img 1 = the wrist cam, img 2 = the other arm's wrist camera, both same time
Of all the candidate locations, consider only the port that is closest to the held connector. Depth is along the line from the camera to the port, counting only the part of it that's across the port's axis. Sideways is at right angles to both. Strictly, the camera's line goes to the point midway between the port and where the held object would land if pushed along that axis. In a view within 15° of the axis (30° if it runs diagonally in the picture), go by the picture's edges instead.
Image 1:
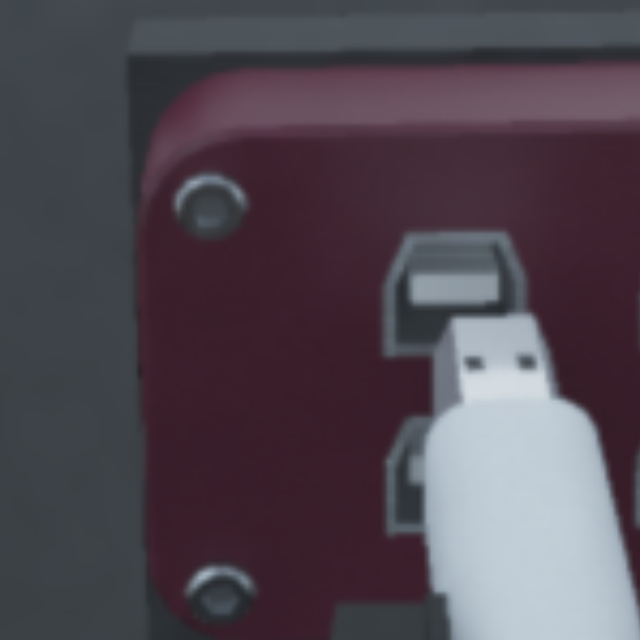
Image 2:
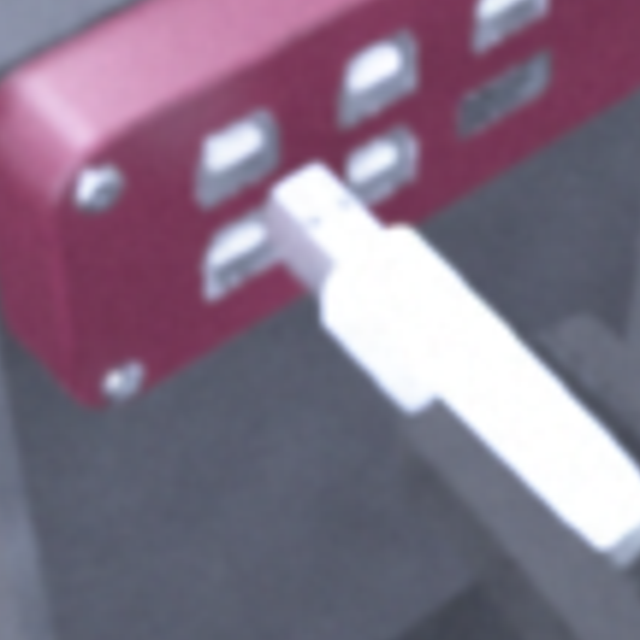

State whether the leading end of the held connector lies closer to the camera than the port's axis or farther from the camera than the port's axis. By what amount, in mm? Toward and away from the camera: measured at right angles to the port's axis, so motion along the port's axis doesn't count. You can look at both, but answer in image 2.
3 mm farther

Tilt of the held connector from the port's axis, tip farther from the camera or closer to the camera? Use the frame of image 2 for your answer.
closer

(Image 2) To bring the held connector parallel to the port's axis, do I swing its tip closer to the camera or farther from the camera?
farther

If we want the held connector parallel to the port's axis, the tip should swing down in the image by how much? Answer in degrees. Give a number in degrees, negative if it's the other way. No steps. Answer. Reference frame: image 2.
3.8

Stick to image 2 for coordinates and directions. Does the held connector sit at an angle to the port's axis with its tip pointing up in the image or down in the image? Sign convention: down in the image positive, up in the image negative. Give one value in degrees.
-3.8
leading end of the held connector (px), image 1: (490,359)
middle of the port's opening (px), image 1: (455,293)
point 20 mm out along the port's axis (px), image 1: (481,430)
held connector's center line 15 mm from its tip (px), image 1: (514,499)
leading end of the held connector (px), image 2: (293,197)
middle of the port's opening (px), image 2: (238,156)
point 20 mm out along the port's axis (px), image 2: (359,269)
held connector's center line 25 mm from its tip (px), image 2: (446,361)
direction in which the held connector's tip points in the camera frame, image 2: [-0.65, -0.69, 0.31]
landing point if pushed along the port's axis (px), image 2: (253,160)
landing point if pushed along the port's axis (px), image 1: (481,316)

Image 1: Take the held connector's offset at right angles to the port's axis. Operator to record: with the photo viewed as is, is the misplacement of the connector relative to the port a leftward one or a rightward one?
Rightward

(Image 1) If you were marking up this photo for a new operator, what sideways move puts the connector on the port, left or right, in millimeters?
Left, 2 mm
